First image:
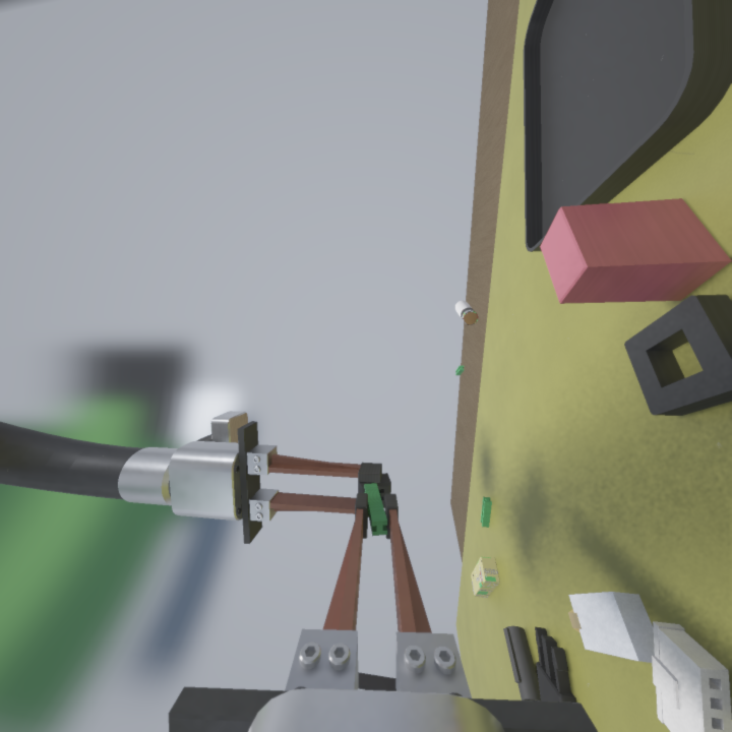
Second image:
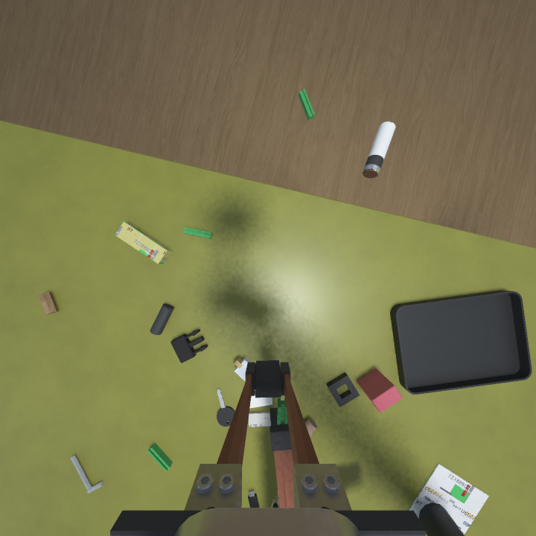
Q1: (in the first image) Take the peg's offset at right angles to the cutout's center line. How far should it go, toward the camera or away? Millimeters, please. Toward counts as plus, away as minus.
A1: -12.0 mm
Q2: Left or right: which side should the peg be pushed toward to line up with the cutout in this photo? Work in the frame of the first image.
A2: right
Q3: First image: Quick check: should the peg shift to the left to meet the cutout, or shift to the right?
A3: It should shift to the right.
